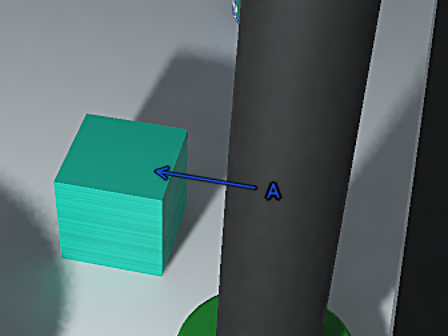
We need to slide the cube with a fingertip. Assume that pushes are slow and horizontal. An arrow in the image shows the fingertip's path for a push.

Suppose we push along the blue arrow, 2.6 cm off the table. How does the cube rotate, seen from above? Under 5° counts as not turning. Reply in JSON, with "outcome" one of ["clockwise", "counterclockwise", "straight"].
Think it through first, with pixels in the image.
The push goes from (255, 187) to (156, 171).
In the image, it goes mostly left.
The center of mass is at (124, 194).
The push's line passes above the center of mass.
Pushing left, above the center of mass, turns it counterclockwise.
Answer: {"outcome": "counterclockwise"}
